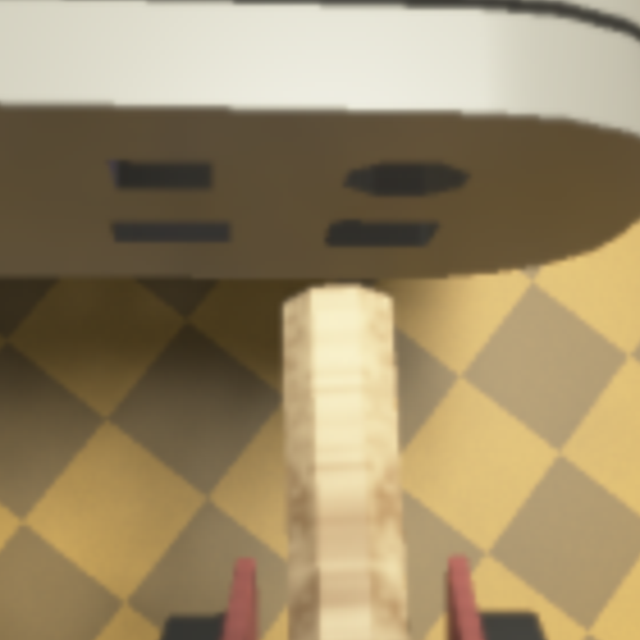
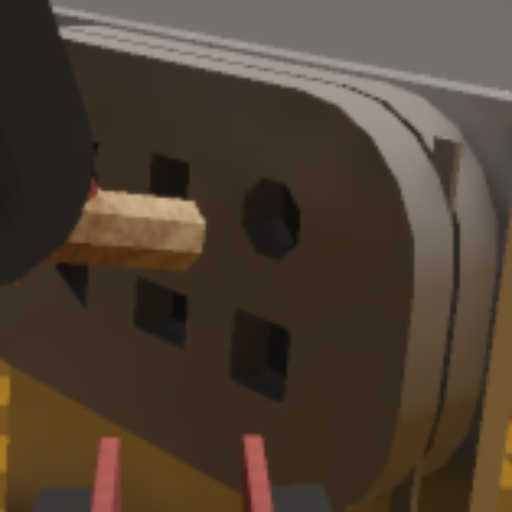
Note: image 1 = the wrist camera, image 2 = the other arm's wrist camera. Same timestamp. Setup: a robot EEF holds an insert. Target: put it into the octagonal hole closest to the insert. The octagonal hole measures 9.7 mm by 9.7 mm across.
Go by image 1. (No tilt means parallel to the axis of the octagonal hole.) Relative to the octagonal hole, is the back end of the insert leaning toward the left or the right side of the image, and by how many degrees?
Toward the right side, 2 degrees
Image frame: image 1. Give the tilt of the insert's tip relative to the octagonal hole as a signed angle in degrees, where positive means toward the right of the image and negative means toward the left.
-2°
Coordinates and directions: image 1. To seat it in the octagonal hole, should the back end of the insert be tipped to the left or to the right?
left
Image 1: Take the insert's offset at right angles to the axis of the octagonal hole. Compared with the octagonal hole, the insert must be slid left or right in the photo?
Right
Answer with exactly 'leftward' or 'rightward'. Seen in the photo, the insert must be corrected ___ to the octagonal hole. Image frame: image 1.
rightward
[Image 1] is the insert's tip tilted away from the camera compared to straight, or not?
yes
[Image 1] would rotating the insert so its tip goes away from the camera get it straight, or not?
no
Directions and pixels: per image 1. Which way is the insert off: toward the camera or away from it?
Away from the camera, 1.5 mm.
